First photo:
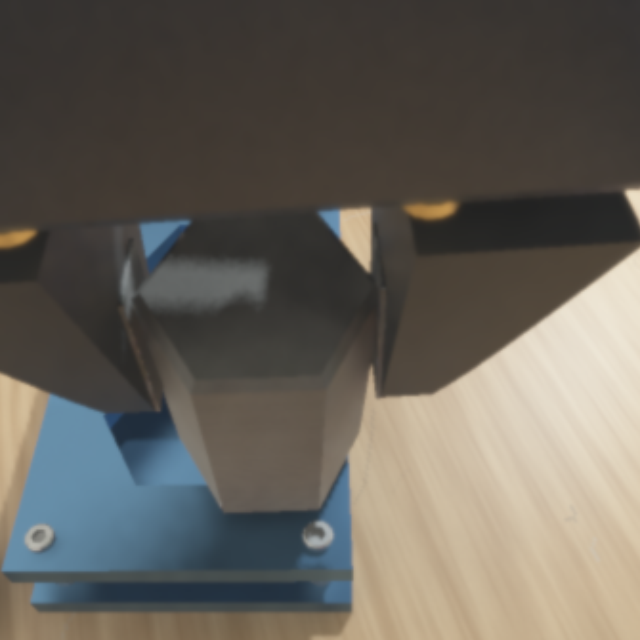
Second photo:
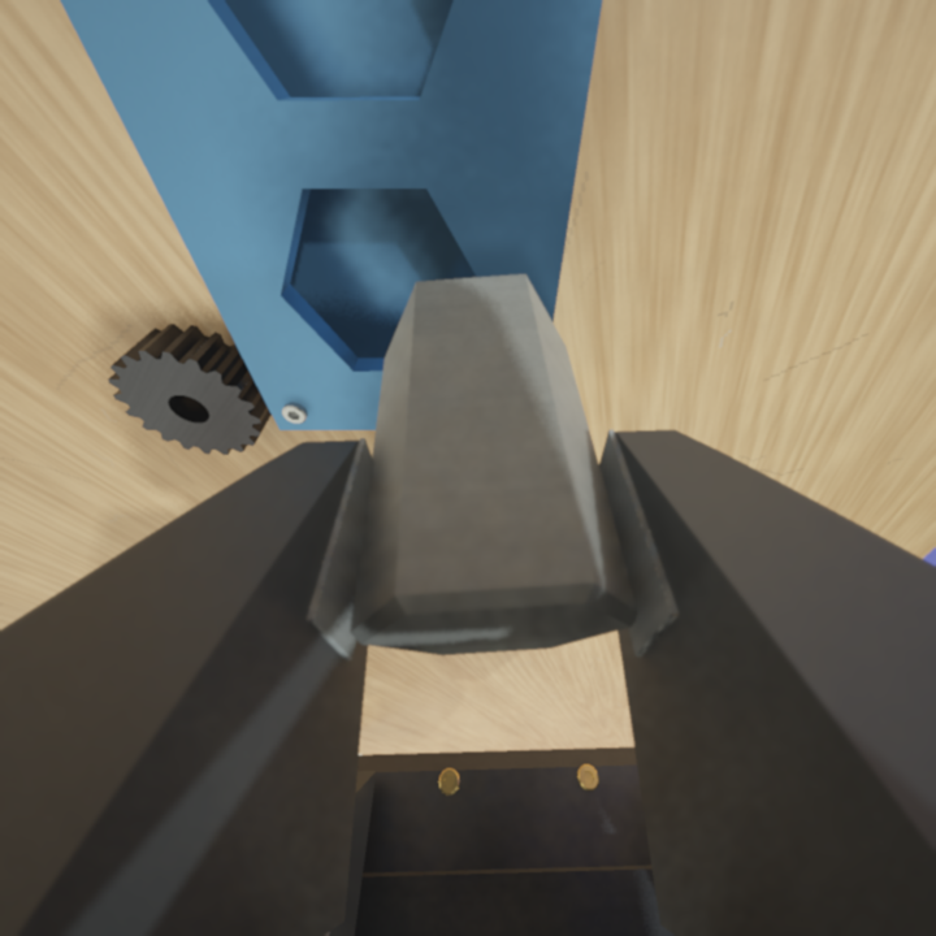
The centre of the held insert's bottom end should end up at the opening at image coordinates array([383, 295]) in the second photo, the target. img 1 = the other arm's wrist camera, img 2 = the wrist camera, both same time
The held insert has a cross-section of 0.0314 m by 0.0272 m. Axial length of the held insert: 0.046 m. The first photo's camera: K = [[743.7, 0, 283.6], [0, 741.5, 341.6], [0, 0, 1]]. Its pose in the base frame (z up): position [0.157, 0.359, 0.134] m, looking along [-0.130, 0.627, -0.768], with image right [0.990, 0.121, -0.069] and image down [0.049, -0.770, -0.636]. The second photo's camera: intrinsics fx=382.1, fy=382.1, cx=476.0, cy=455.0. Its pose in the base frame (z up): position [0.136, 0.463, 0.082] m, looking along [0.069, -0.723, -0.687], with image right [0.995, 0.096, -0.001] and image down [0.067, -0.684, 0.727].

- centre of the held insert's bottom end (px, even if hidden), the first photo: (270, 438)
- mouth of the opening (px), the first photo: (192, 414)
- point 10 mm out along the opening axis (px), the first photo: (183, 382)
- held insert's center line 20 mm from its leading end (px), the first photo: (265, 386)
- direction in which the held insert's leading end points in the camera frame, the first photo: [0.02, 0.51, 0.86]
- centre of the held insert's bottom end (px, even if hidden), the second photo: (474, 348)
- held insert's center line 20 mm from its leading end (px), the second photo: (481, 439)
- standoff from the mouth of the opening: 3 mm
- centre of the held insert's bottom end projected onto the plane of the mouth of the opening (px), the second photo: (474, 337)
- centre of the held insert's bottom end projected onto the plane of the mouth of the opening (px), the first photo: (271, 448)

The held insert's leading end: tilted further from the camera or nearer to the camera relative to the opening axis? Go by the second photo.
nearer

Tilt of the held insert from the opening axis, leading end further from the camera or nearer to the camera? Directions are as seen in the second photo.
nearer

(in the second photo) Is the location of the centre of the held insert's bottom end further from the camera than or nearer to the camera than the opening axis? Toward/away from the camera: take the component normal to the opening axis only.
further

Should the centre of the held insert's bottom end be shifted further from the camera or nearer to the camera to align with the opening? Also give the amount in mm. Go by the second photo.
4 mm nearer

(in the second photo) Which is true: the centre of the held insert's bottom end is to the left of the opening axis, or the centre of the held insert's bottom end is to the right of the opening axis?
right

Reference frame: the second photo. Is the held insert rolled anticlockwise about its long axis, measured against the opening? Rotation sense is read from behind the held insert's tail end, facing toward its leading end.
yes

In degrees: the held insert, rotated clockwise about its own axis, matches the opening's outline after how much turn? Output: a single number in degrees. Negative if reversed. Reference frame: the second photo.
3

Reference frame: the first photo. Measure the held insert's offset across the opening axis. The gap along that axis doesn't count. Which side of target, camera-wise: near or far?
Near.

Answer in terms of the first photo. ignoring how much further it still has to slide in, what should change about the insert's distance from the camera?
make it farther
